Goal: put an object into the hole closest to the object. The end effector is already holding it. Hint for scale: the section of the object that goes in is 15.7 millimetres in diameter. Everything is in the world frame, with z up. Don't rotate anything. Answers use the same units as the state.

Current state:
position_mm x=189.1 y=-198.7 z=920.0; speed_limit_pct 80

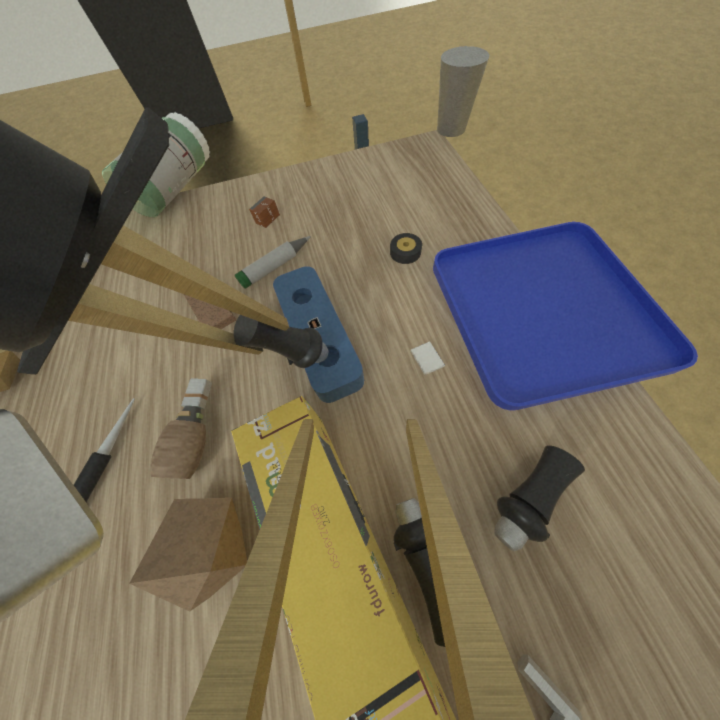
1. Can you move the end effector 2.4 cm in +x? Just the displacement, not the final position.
x=24.0 y=0.0 z=0.0
